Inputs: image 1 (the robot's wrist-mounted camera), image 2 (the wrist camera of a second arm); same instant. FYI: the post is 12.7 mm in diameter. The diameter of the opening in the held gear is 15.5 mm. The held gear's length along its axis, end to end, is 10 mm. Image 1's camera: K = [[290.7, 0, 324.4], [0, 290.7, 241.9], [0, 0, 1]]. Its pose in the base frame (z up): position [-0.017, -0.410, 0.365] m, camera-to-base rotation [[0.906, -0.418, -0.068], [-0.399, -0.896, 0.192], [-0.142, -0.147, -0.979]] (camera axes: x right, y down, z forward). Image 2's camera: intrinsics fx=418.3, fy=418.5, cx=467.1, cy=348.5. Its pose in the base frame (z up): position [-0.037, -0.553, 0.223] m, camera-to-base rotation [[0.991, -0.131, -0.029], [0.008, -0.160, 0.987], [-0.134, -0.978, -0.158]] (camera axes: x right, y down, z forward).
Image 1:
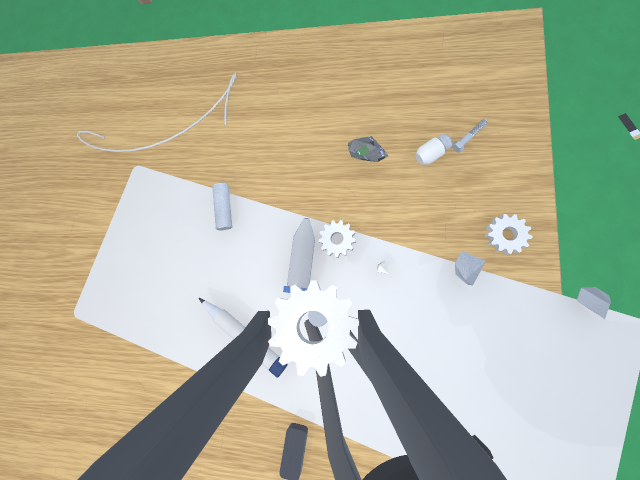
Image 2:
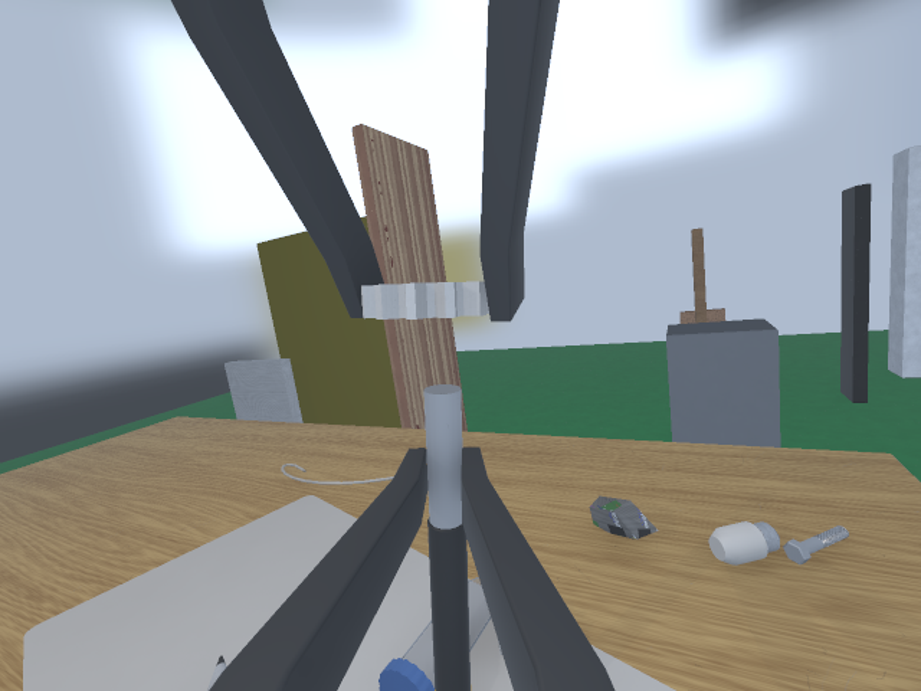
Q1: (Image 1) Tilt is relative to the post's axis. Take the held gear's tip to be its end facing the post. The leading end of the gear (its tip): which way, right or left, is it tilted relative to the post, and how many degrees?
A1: Right, 2°

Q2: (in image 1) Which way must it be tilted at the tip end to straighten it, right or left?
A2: left

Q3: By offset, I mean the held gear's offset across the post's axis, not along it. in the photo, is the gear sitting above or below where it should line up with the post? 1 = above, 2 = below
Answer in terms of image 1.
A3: 2

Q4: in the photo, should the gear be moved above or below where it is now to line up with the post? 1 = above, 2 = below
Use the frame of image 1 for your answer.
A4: 1

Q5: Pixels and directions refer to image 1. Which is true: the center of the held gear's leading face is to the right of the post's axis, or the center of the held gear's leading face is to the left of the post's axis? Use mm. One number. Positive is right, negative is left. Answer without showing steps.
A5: -0.7

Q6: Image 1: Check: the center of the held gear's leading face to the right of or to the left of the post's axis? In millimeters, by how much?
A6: 0.7 mm left

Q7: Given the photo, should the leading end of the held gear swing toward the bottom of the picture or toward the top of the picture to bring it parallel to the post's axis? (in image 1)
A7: Up

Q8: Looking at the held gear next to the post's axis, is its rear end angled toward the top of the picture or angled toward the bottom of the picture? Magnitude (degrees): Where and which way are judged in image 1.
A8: 2 deg up
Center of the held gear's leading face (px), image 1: (314, 325)
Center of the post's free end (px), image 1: (318, 315)
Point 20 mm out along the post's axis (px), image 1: (316, 318)
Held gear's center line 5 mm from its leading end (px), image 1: (313, 326)
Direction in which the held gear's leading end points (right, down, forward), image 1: [0.06, 0.21, 0.98]
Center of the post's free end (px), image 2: (442, 389)
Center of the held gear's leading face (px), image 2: (433, 314)
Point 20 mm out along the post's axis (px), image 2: (440, 331)
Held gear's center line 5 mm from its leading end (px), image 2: (432, 298)
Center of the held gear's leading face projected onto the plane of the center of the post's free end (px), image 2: (436, 391)
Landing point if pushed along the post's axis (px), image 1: (317, 321)

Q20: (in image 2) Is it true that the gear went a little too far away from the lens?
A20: No

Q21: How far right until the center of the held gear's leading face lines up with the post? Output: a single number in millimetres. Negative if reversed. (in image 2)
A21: 2.1

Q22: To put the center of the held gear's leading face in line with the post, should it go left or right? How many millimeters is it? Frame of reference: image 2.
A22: 2.1 mm right

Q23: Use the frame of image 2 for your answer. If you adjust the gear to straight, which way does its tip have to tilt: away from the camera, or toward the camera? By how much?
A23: Away from the camera, 2 degrees
